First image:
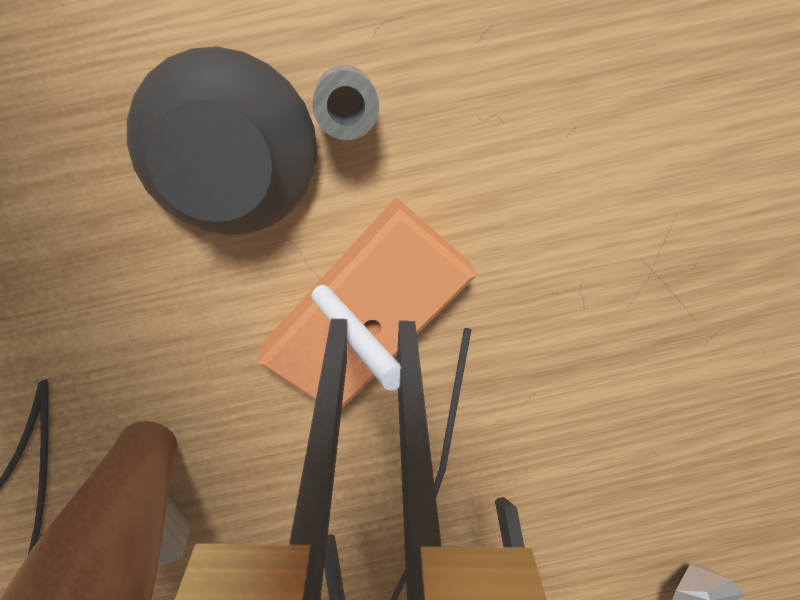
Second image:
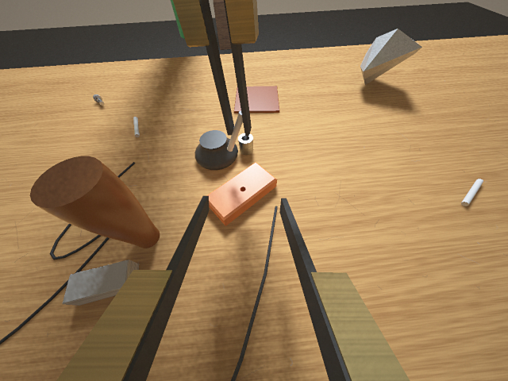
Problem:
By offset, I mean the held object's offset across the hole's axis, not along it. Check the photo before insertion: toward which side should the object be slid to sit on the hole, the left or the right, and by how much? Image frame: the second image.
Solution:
The right, 7 mm
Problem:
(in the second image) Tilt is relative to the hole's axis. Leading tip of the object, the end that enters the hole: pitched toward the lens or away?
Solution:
Away
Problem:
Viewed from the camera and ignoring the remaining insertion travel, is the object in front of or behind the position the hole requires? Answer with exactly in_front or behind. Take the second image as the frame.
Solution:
behind
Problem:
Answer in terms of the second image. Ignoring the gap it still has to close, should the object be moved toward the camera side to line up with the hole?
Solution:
Yes
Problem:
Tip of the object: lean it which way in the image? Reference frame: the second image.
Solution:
Right
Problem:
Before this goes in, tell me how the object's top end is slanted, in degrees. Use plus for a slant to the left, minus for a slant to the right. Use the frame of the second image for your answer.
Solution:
-20°
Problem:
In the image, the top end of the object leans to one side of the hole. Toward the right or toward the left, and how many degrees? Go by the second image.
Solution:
Toward the right, 20°
